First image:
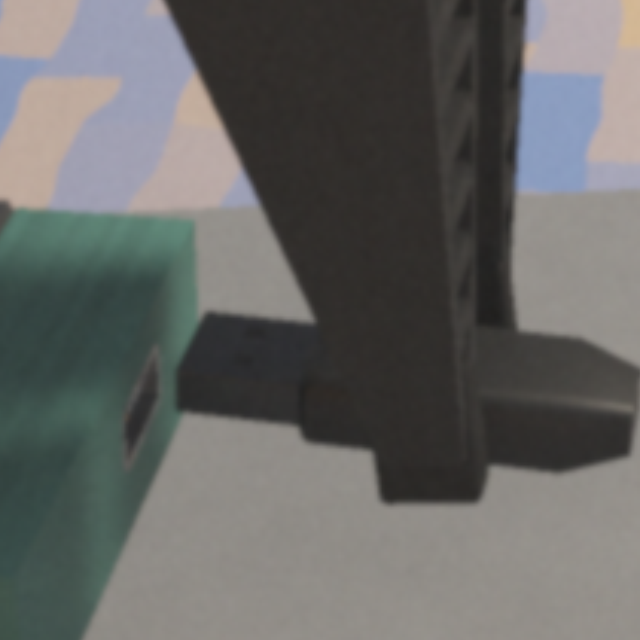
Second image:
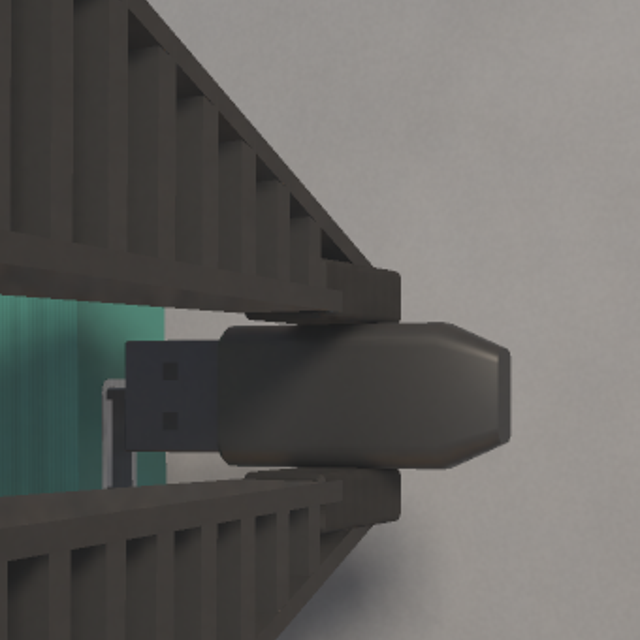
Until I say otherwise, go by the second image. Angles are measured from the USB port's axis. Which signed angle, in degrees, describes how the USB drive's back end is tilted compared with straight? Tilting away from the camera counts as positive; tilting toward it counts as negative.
+2°
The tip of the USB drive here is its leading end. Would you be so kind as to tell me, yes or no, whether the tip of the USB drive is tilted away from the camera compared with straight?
No
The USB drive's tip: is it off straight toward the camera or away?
Toward, by 2°.
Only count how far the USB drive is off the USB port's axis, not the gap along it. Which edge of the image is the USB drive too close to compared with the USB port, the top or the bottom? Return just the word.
top
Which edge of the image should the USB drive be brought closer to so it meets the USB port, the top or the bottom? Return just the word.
bottom
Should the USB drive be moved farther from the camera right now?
Yes
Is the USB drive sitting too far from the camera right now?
No
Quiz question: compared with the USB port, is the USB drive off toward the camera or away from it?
Toward it
